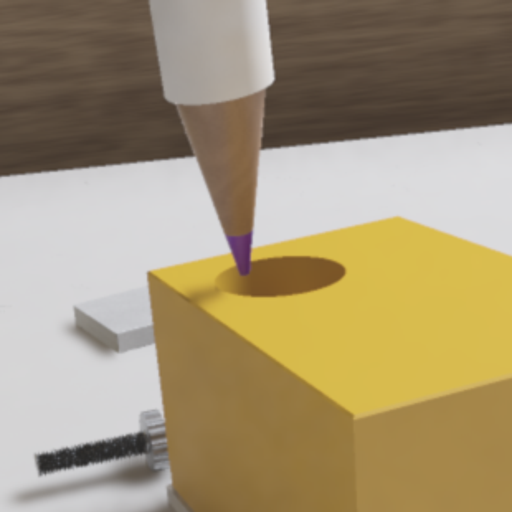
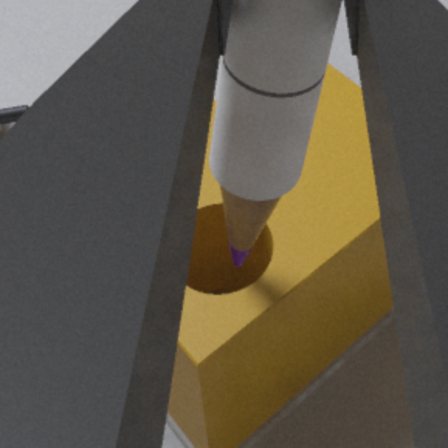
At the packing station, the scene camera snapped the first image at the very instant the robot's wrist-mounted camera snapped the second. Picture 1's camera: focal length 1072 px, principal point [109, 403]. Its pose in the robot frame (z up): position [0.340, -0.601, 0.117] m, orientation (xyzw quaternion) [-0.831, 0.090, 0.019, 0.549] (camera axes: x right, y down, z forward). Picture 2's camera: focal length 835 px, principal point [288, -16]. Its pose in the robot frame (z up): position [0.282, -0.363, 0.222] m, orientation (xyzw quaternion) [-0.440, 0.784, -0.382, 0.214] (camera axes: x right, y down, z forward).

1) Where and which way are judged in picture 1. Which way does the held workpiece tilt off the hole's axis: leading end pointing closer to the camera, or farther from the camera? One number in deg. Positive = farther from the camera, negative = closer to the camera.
8
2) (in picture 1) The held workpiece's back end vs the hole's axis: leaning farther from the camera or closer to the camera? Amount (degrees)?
8° closer
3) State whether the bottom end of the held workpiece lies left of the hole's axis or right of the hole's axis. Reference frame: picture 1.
left
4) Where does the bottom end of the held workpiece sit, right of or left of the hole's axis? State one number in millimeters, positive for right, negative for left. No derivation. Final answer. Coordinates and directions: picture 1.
-6.5
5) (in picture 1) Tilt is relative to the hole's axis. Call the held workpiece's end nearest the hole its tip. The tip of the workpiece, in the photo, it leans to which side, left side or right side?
right
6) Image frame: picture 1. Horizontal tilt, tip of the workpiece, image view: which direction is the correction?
Left
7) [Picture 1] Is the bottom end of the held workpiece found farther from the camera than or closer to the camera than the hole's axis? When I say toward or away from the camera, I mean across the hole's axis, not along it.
closer
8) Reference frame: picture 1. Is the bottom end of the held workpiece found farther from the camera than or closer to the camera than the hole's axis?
closer
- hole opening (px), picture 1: [279, 275]
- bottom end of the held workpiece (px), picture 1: [244, 273]
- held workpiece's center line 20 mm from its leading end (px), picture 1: [230, 172]
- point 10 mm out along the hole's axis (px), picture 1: [276, 224]
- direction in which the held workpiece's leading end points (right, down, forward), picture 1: [0.19, 0.84, 0.51]
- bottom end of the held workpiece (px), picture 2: [237, 262]
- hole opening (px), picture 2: [220, 246]
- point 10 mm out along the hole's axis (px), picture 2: [218, 220]
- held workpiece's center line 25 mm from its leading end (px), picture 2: [250, 194]
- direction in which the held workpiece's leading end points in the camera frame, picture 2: [-0.14, 0.78, 0.61]
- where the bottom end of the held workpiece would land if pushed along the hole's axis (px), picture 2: [237, 267]
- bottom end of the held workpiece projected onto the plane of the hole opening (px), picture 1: [245, 282]
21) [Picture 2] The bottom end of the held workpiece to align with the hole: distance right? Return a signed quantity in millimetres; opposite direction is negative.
-3.6
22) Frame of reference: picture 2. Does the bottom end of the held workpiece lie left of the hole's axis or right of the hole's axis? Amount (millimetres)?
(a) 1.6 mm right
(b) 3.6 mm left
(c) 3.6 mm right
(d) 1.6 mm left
c
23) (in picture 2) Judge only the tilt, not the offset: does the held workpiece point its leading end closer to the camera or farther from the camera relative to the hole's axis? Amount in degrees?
1° farther
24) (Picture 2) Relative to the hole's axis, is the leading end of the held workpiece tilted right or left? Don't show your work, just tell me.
left
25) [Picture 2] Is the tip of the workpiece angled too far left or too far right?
Too far left
